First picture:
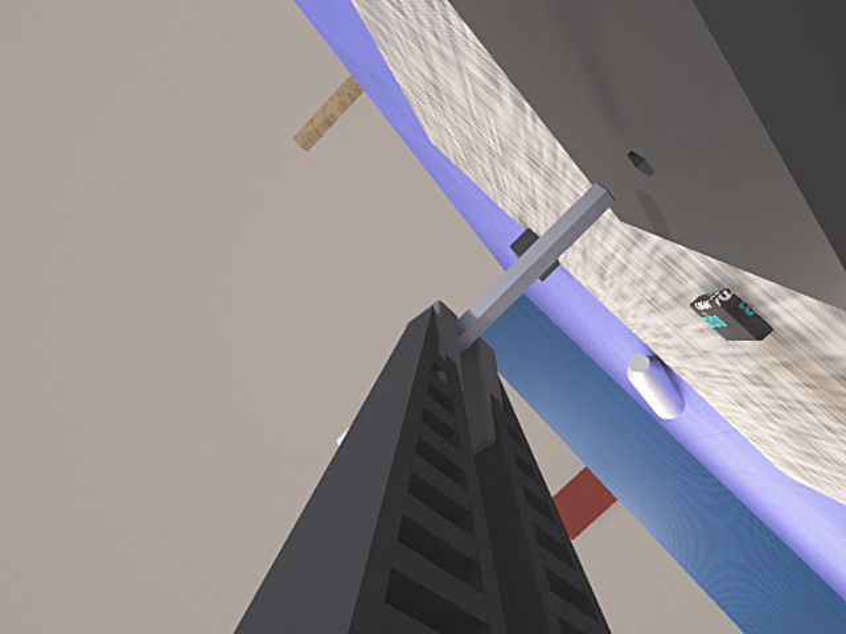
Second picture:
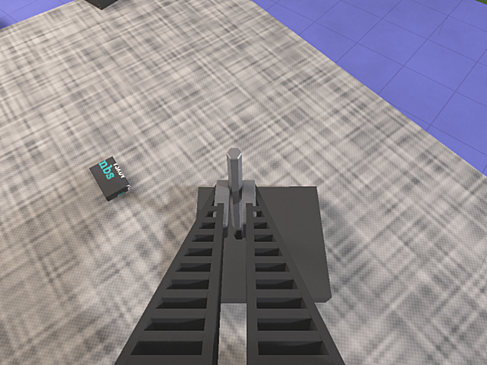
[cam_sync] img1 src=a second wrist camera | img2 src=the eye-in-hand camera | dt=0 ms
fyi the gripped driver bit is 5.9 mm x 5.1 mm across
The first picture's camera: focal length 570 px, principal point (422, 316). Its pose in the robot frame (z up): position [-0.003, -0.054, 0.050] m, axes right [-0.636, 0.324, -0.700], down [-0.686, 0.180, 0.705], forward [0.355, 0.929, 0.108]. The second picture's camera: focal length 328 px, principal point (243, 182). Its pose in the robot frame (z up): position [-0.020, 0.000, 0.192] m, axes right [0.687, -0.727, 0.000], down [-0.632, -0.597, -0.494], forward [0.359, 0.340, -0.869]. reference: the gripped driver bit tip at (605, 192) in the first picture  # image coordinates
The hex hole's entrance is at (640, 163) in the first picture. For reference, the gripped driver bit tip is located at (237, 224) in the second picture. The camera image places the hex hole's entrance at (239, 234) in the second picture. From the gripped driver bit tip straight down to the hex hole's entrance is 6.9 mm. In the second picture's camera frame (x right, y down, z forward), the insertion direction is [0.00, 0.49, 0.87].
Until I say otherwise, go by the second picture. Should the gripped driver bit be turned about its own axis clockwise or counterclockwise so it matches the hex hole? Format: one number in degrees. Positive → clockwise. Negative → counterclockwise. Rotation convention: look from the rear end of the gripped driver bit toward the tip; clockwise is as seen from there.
-0.5
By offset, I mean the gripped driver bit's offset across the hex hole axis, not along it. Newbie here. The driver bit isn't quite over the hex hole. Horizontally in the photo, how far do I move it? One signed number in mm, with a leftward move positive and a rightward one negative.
-0.8 mm
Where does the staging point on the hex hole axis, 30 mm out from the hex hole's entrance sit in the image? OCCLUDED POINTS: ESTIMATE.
(238, 212)
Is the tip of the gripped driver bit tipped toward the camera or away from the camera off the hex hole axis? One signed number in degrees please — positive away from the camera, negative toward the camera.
0.0
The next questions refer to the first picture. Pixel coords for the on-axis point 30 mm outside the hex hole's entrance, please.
(519, 284)
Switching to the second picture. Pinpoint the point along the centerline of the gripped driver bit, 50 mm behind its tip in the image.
(235, 179)
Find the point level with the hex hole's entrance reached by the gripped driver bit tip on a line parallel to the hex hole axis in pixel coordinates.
(237, 229)
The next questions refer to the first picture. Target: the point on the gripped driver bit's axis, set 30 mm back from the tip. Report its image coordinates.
(489, 307)
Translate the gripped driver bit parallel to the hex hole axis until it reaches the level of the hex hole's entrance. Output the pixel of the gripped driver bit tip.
(632, 165)
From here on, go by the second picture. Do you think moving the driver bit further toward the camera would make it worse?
No
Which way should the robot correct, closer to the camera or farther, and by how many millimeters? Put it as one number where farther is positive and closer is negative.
-3.3 mm
